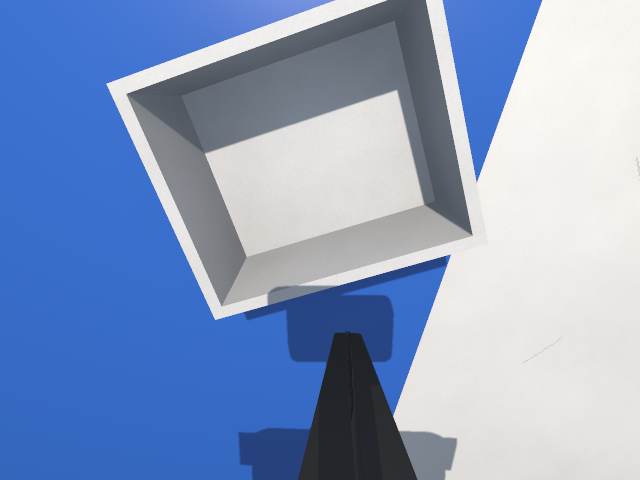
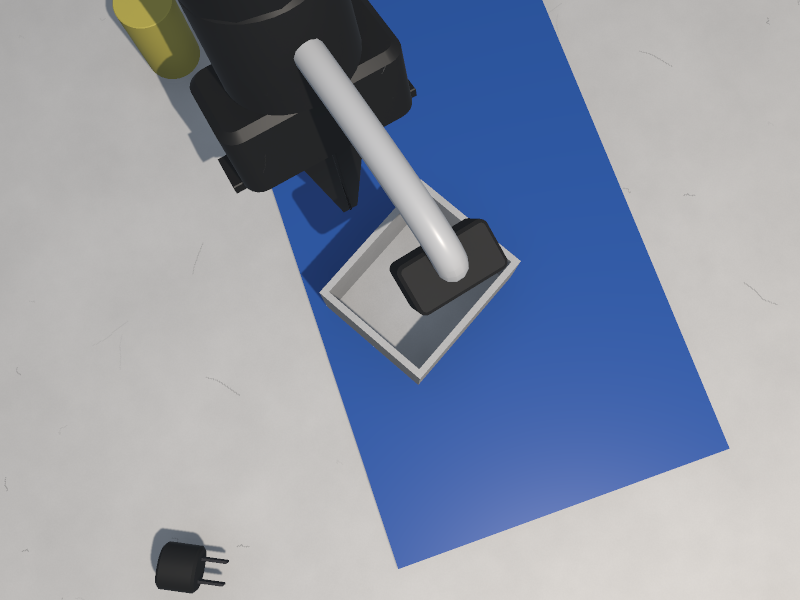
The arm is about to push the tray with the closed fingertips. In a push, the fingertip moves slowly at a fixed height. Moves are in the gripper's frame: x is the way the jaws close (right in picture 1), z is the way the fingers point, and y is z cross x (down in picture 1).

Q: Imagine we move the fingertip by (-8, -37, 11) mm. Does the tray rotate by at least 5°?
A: No
